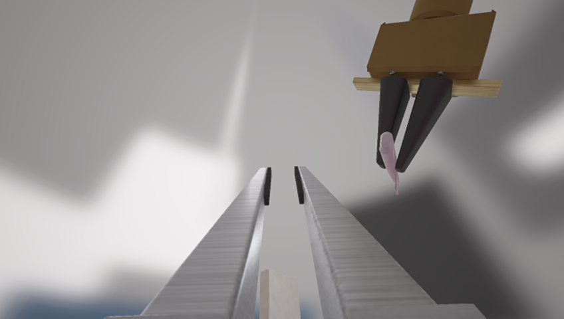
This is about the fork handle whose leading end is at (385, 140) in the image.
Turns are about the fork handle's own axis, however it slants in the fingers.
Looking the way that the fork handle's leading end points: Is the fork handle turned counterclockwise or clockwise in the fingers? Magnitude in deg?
Clockwise, 12 degrees

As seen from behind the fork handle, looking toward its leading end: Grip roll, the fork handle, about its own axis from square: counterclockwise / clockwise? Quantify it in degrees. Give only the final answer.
Clockwise, 12 degrees

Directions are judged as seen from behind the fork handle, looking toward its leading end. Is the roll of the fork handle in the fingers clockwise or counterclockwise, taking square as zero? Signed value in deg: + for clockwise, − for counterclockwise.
12

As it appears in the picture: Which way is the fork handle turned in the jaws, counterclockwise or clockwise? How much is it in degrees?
Counterclockwise, 12 degrees
